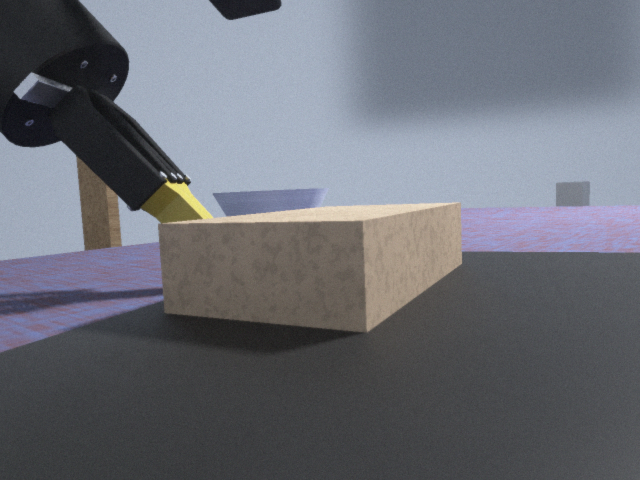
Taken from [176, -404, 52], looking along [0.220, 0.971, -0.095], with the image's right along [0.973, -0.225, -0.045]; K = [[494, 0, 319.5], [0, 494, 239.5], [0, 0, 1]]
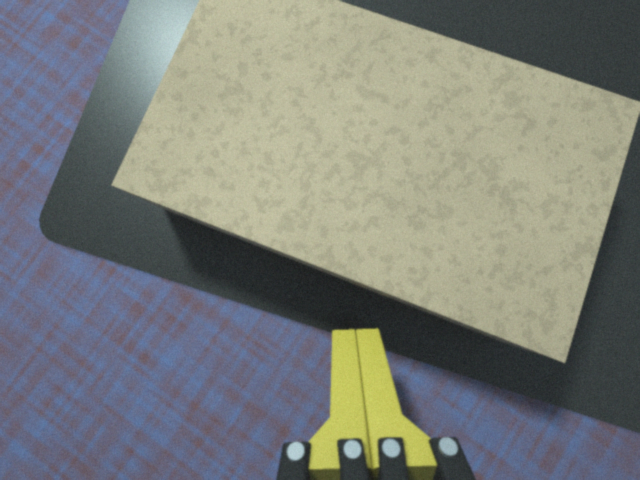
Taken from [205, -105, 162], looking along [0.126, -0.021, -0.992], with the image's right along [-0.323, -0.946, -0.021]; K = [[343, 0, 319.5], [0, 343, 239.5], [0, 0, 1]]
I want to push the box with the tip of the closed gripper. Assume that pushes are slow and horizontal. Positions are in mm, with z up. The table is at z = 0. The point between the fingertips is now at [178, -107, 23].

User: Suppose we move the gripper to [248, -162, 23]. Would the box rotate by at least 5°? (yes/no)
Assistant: yes

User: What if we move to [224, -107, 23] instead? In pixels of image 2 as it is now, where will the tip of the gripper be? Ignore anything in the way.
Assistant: [317, 236]

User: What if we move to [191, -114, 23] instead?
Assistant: [359, 310]

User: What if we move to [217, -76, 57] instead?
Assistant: [225, 277]

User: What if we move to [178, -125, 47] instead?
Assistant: [413, 342]

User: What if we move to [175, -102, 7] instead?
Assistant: [343, 351]
